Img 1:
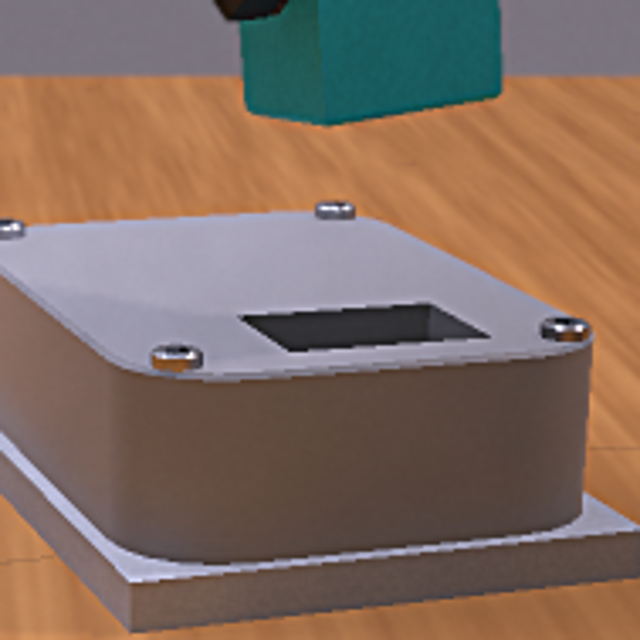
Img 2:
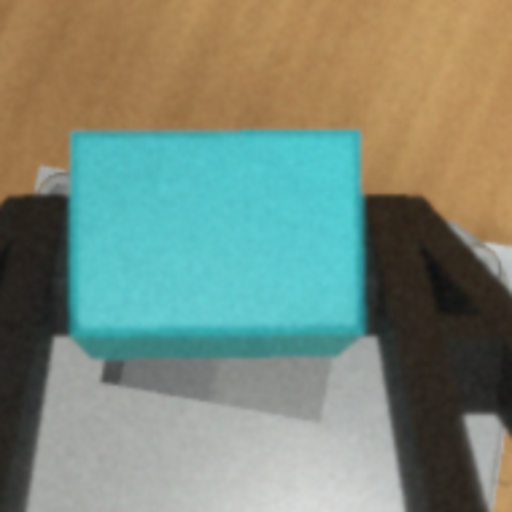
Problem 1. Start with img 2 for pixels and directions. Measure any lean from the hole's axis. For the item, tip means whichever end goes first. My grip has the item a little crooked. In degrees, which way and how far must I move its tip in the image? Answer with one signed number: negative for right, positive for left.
-4°

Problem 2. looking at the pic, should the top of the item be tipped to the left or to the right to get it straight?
left

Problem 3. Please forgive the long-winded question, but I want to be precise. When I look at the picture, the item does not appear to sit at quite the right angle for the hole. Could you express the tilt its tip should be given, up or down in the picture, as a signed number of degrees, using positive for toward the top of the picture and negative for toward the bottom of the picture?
-4°

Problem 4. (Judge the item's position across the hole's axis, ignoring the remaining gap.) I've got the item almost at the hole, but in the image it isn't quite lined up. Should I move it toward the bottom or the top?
bottom

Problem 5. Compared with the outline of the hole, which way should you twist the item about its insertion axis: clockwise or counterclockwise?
Twist it clockwise.

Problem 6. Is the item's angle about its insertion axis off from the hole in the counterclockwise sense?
Yes.

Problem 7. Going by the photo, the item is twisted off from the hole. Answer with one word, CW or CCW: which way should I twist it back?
CW
